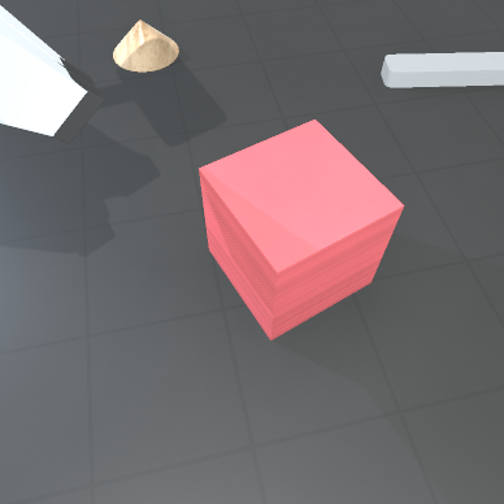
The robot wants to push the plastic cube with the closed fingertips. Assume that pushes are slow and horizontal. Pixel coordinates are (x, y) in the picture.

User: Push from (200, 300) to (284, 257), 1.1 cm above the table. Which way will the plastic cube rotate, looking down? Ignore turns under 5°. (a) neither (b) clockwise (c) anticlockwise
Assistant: a
